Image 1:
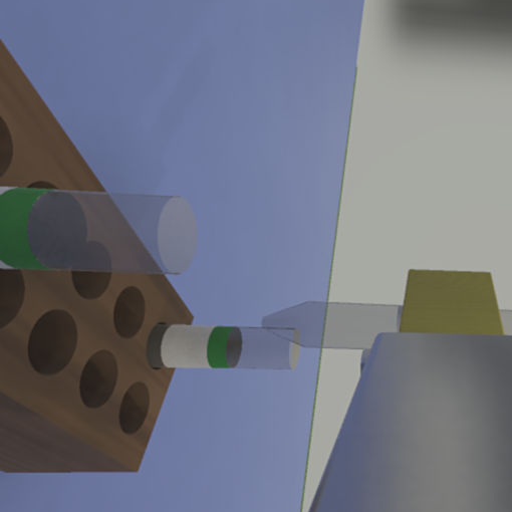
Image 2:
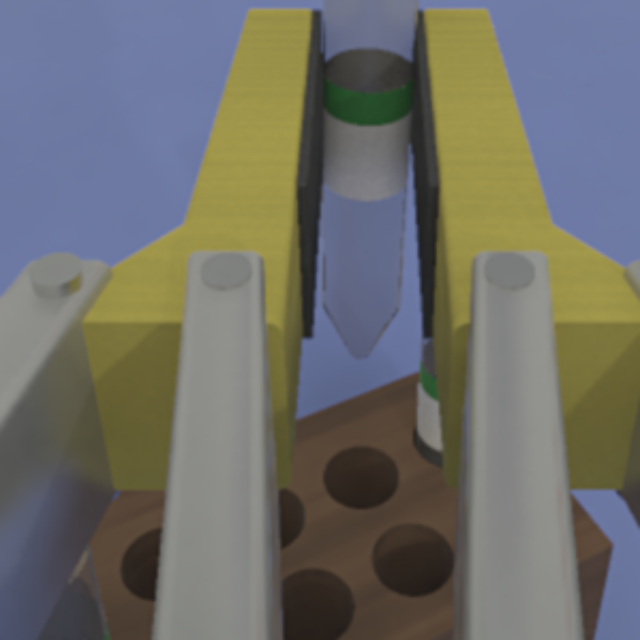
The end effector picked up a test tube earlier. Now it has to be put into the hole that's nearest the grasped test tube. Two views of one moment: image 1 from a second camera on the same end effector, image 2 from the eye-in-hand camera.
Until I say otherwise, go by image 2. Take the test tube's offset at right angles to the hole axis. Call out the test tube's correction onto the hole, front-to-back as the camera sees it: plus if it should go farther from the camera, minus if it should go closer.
+3.8 mm
